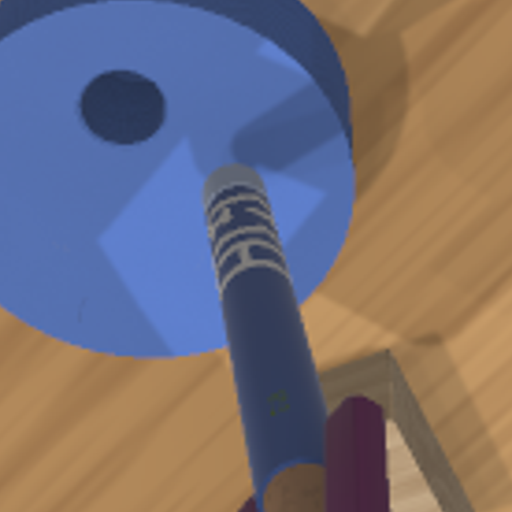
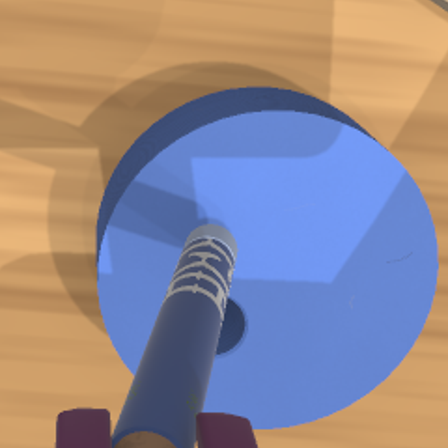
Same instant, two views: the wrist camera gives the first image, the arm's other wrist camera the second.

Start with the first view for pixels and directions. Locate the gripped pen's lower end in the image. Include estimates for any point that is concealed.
(233, 191)
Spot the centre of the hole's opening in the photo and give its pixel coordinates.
(122, 109)
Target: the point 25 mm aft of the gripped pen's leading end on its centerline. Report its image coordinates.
(249, 263)
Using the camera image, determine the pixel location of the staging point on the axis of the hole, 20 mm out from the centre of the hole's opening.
(107, 179)
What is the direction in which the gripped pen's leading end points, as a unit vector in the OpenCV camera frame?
[-0.14, -0.27, 0.95]
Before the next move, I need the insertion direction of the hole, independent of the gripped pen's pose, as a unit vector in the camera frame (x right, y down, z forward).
[0.00, -0.43, 0.90]
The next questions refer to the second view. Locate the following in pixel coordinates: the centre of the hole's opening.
(212, 326)
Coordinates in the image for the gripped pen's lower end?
(211, 247)
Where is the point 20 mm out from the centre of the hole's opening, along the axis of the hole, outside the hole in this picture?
(225, 372)
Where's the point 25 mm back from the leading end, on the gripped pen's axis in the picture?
(197, 295)
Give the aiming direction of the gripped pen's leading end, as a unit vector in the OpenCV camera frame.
[0.18, -0.28, 0.94]
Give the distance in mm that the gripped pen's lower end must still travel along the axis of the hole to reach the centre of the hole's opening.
8.2 mm
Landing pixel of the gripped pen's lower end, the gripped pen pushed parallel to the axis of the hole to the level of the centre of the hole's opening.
(206, 233)
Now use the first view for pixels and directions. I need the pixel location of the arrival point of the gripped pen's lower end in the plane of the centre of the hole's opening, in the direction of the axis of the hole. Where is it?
(235, 162)
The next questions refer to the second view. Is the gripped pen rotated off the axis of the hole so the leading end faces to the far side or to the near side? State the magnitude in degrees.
Far side, 5°
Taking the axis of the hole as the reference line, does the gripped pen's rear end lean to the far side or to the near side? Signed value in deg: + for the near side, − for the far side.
5
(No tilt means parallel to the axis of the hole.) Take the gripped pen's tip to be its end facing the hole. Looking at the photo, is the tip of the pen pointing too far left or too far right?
It's pointing too far right.
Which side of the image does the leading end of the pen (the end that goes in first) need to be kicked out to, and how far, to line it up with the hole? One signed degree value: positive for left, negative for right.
11°
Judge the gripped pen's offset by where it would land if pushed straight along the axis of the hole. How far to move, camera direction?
19.4 mm away from the camera.
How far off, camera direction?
19.4 mm too close to the camera.
